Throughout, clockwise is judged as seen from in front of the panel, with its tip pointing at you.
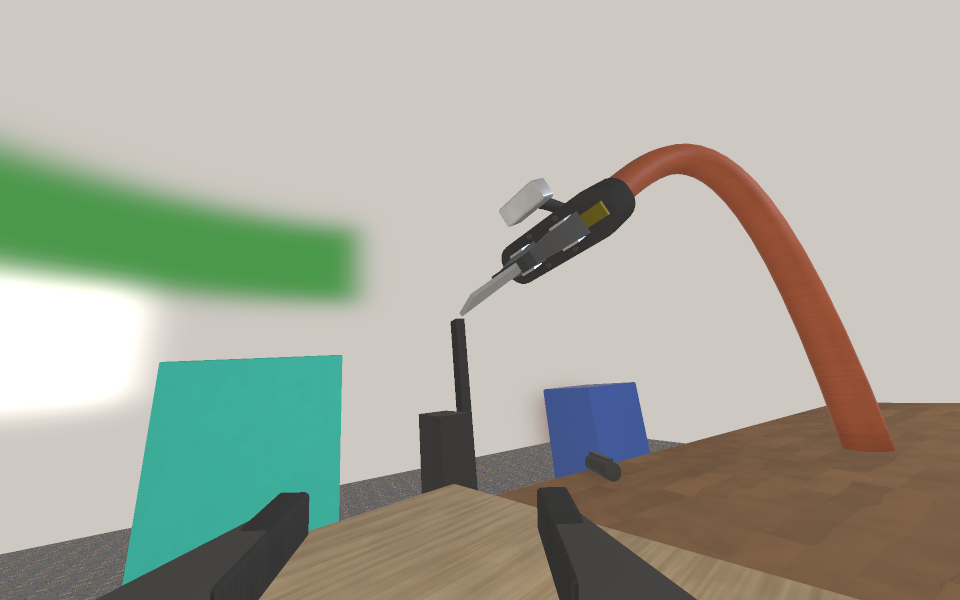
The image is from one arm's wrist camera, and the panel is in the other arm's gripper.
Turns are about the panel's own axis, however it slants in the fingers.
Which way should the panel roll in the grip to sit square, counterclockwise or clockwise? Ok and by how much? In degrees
18° clockwise
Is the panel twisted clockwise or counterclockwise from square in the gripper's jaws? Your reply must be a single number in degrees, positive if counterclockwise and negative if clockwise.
18
